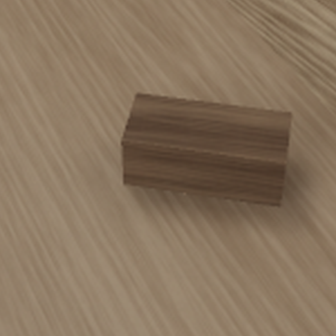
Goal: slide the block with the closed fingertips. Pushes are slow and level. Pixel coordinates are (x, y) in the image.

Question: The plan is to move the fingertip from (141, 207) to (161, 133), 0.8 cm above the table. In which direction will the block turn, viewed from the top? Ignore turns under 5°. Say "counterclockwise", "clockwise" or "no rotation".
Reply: clockwise
